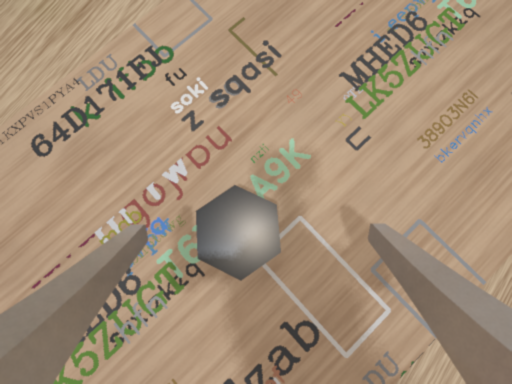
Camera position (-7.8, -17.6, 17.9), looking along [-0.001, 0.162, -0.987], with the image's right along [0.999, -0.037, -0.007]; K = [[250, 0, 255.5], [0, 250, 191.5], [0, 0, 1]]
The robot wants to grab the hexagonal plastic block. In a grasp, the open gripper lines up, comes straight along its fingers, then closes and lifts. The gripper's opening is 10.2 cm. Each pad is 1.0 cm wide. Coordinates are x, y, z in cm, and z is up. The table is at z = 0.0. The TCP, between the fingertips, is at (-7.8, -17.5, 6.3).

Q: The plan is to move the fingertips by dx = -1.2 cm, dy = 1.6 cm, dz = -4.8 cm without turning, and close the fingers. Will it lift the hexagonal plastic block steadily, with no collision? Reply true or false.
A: true
